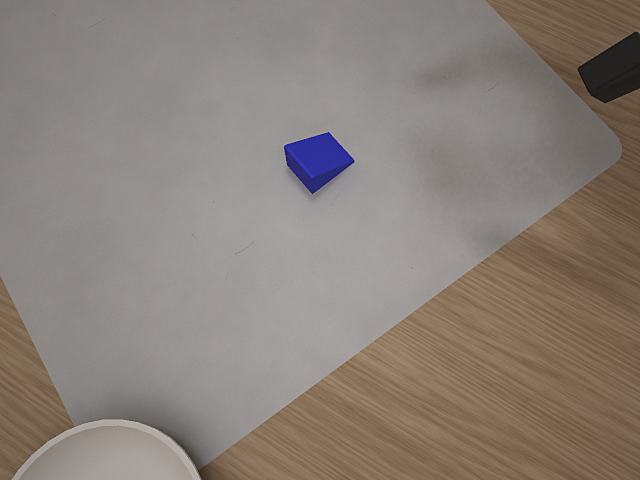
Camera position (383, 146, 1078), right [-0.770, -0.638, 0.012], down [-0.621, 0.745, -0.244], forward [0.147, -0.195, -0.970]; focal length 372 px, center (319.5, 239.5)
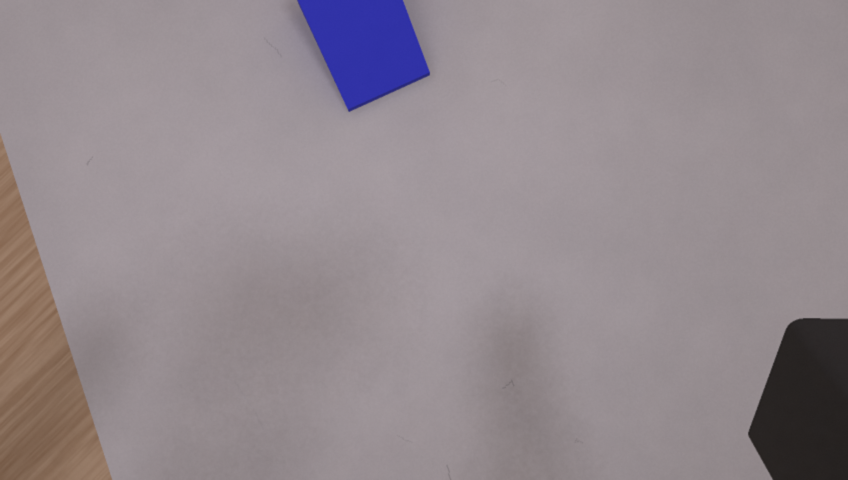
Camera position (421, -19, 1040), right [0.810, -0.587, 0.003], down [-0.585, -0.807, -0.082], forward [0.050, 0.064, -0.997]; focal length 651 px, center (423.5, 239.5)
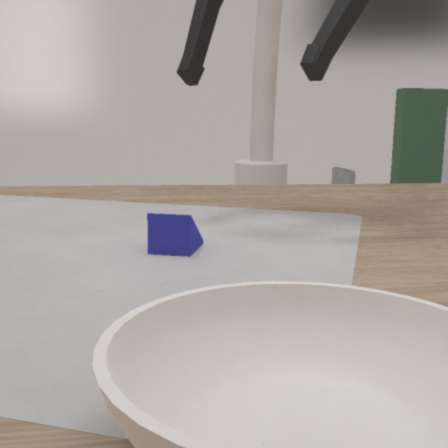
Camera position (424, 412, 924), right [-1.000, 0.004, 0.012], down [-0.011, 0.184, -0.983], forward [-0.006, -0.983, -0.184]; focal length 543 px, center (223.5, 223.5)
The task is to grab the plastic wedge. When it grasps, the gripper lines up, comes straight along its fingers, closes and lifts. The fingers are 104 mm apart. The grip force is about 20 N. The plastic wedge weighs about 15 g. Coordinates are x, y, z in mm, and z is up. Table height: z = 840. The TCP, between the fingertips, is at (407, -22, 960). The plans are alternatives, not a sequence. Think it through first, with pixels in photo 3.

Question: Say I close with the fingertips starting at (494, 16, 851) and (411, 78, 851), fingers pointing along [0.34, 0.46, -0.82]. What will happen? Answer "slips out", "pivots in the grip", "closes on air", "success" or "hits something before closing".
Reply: Open fingertips: (125, 222) and (241, 241)
Their height above the table: 11 mm
Way in: clear.
The fingers overlap it by 3 mm from their tips.
They meet a corner or a slope.
That's too steep for friction to hold.
Answer: slips out

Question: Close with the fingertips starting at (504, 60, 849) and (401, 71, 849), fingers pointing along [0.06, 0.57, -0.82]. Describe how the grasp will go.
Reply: Open fingertips: (99, 235) and (257, 241)
Their height above the table: 9 mm
Way in: clear.
The fingers overlap it by 11 mm from their tips.
Width at the pads: 28 mm
Once gripped, the pads press on it head-on.
Weight: about 15 g
Center of mass: (174, 236)
The pads can hold that.
Answer: It's held firmly, and lifts cleanly.

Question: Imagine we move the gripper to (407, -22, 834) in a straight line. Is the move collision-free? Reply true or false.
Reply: Path of the gripper's tip: (244, 75) to (241, 235)
Height above the table: 120 mm to -6 mm
After 115 mm, a finger hits the table at (304, 235).
Answer: false

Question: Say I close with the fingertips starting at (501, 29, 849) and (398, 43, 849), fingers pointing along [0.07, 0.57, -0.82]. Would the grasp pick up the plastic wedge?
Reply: Open fingertips: (113, 227) and (258, 232)
Their height above the table: 9 mm
Way in: clear.
Between the pads: nothing. They close 5 mm short of it.
Answer: No

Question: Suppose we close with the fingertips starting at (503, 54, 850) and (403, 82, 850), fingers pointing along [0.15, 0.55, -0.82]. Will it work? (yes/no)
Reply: Open fingertips: (103, 232) and (254, 243)
Their height above the table: 10 mm
Way in: clear.
The fingers overlap it by 11 mm from their tips.
Width at the pads: 28 mm
Once gripped, the pads press on it head-on.
Weight: about 15 g
Center of mass: (174, 236)
The pads can hold that.
Answer: yes

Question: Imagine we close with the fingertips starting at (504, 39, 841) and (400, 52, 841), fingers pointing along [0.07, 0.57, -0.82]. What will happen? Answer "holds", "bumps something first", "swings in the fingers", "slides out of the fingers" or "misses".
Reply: Open fingertips: (107, 241) and (255, 247)
Their height above the table: 1 mm
Way in: a finger hits the table at (258, 245).
Answer: bumps something first
